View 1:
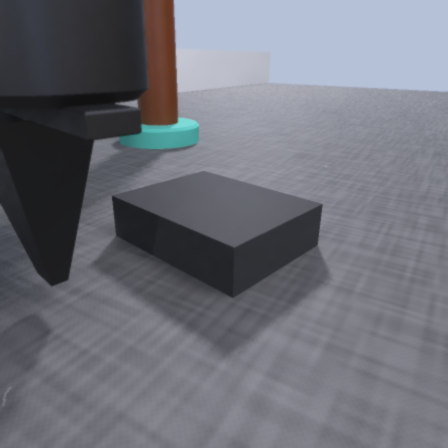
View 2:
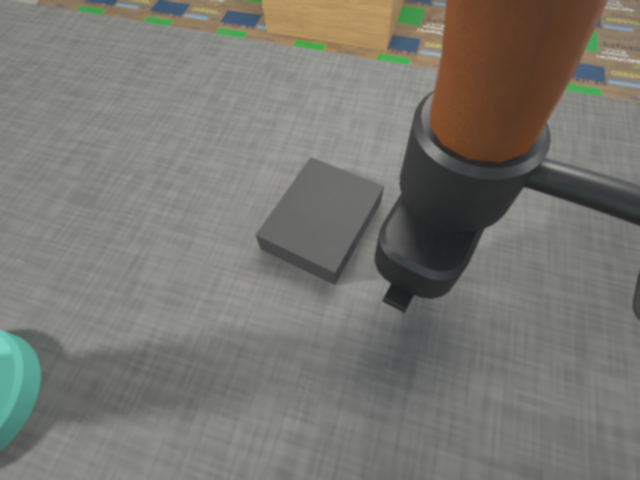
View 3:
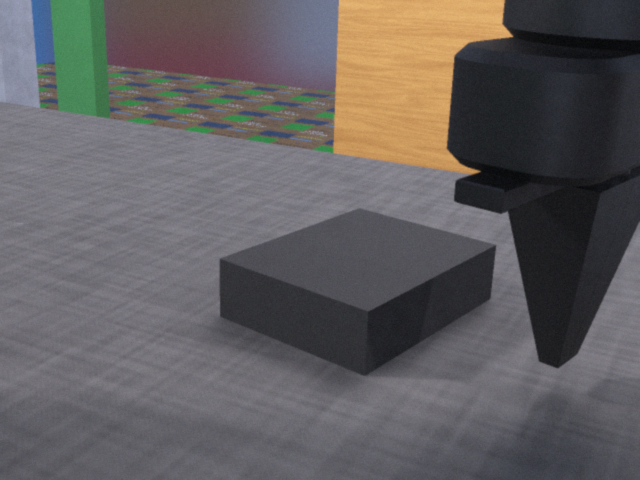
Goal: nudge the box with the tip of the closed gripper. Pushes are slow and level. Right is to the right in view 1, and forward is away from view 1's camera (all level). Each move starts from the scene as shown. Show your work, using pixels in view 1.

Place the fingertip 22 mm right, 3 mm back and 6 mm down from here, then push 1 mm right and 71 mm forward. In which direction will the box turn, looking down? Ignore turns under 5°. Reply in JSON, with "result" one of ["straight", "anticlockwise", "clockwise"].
Center of mass: [215, 220]
Path: [108, 296] to [145, 222]
Looking along the push, its line passes 39 mm left of the center of mass.
Pushing on the left turns it clockwise.
Answer: {"result": "clockwise"}

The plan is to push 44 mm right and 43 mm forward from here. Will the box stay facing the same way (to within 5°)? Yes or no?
Center of mass: [215, 220]
Path: [52, 278] to [177, 233]
Looking along the push, its line passes 4 mm left of the center of mass.
That leaves almost no lever to turn it.
Answer: Yes

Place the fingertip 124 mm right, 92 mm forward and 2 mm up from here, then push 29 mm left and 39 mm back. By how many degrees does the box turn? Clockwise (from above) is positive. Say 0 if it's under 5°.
Center of mass: [215, 220]
Path: [320, 197] to [280, 222]
Looking along the push, its line passes 28 mm left of the center of mass.
Pushing on the left turns it clockwise.
Answer: 13

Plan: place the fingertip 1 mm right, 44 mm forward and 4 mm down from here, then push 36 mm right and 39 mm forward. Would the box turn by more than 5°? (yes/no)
Center of mass: [215, 220]
Path: [92, 239] to [175, 211]
Looking along the push, its line passes 36 mm left of the center of mass.
Pushing on the left turns it clockwise.
Answer: yes

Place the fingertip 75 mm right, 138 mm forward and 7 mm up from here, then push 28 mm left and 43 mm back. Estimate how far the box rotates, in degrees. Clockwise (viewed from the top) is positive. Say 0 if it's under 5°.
Center of mass: [215, 220]
Path: [236, 168] to [191, 186]
Looking along the push, its line passes 35 mm right of the center of mass.
Pushing on the right turns it counterclockwise.
Answer: -15
